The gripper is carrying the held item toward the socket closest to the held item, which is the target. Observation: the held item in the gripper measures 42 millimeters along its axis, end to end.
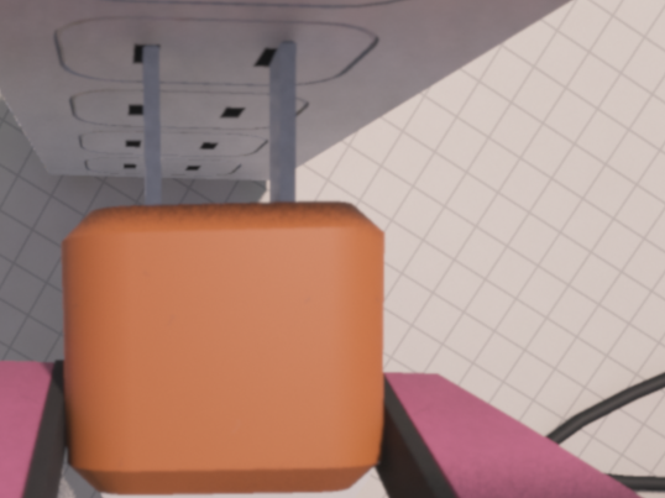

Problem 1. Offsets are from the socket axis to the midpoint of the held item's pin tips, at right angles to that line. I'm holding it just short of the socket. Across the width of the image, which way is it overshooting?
To the right.

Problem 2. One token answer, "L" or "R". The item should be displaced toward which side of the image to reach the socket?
L

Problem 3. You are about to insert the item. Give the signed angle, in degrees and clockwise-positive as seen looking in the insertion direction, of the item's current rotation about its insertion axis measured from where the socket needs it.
-1.7°

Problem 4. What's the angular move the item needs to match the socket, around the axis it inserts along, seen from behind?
1.7 degrees clockwise

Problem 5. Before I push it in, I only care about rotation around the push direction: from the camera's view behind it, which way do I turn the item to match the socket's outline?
Clockwise

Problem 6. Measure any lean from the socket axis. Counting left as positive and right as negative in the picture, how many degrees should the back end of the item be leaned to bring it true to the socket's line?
3.1°

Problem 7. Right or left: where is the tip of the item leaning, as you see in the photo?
left

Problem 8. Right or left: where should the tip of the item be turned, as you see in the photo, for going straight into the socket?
right

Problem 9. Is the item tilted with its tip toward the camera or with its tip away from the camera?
It's tilted 4.0° with its tip away from the camera.

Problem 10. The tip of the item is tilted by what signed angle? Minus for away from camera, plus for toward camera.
-4.0°

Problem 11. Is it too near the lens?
Yes

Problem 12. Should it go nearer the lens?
No
